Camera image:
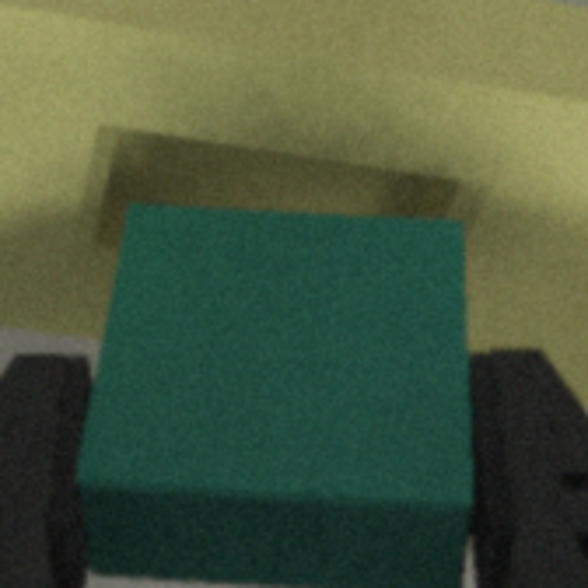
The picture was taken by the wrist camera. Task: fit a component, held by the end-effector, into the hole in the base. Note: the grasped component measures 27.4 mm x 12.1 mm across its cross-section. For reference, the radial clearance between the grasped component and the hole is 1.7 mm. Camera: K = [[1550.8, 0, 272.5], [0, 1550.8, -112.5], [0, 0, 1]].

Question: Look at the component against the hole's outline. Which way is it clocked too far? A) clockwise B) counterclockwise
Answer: B

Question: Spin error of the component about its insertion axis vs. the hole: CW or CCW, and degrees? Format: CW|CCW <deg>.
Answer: CCW 13.2

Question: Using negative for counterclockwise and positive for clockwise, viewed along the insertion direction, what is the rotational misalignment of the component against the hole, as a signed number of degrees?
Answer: -13.2°

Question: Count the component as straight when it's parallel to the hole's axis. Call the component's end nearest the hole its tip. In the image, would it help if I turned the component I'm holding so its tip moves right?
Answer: No

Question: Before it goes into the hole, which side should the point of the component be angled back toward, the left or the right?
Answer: It should be angled back toward the left.

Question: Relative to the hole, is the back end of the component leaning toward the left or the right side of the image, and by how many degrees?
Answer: Toward the left side, 4.5 degrees

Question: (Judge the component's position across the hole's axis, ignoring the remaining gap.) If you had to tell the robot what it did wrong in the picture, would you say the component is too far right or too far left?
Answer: I'd say it's too far right.

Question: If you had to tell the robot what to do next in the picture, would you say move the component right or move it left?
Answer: I'd say move it left.

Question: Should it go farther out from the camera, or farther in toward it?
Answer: Farther out from the camera, 5 mm.
